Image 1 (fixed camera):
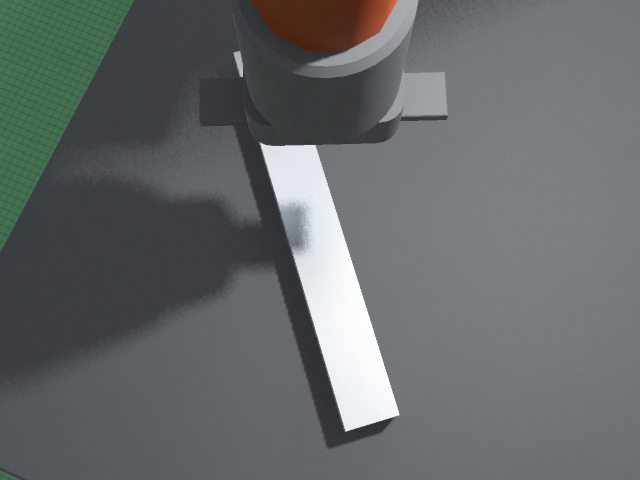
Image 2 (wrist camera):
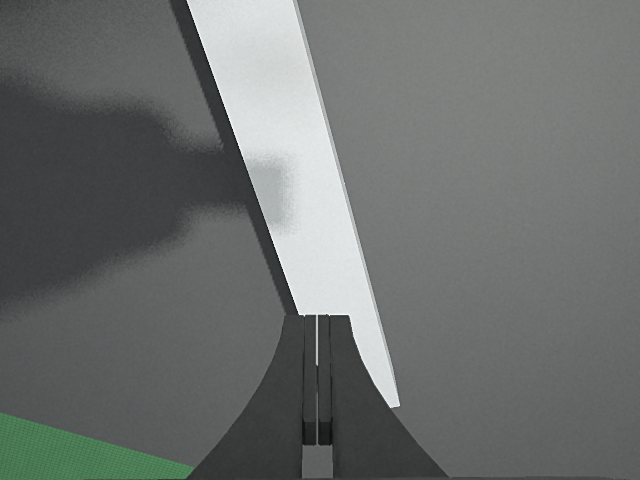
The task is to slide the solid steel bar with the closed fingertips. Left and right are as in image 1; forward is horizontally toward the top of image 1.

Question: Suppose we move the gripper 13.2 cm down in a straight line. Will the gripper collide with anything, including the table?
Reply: Yes
